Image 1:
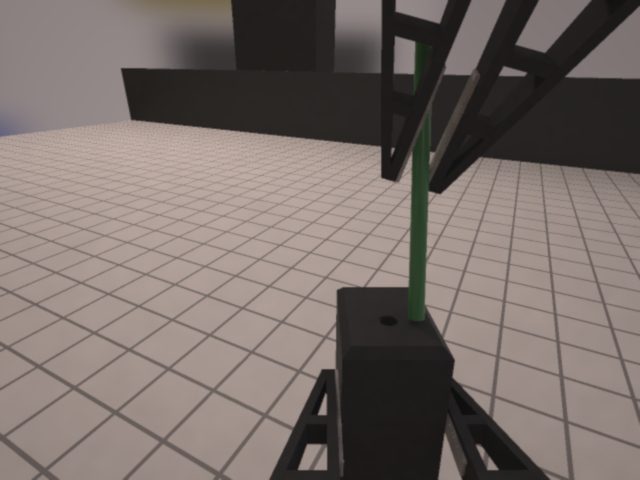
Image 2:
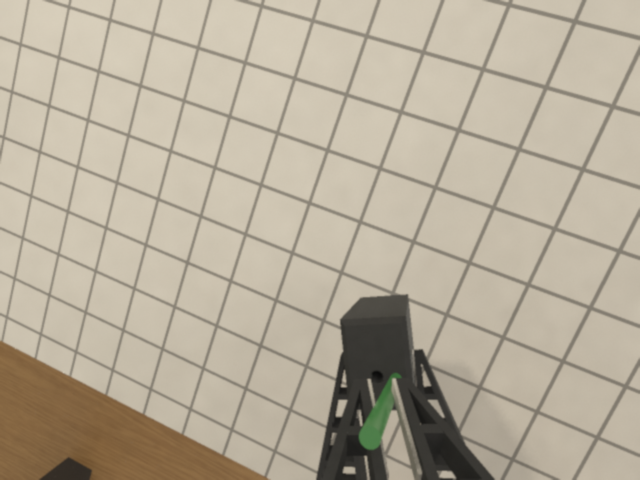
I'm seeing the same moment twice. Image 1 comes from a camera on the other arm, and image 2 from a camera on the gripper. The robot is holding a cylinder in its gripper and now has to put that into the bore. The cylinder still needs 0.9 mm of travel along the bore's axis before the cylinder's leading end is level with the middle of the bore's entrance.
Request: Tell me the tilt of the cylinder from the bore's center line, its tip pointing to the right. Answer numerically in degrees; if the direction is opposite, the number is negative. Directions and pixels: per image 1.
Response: 3.0

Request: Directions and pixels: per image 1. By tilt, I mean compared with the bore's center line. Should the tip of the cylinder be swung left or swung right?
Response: It should be swung left.

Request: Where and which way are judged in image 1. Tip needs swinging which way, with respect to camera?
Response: Away from the camera.

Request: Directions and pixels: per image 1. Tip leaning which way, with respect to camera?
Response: Toward the camera.

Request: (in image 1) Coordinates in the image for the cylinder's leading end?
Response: (416, 318)

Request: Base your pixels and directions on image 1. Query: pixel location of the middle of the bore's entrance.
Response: (388, 320)

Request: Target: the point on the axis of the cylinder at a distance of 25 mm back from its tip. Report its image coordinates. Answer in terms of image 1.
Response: (419, 218)

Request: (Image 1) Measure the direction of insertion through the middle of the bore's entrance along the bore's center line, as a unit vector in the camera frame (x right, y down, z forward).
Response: [0.00, 0.95, 0.33]

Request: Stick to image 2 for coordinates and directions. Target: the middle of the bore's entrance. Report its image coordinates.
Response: (377, 377)

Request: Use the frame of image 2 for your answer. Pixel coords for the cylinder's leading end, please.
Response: (395, 379)

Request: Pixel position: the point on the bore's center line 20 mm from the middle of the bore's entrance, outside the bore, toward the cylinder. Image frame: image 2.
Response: (371, 399)

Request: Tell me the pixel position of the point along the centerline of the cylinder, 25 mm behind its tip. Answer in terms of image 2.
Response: (389, 392)

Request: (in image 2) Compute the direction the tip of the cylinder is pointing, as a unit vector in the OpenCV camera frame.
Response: [0.26, 0.19, 0.95]

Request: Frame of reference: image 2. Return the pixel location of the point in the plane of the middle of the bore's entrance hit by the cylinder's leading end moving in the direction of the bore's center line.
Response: (396, 378)

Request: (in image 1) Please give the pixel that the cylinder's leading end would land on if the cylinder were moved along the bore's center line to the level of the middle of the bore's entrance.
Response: (415, 321)
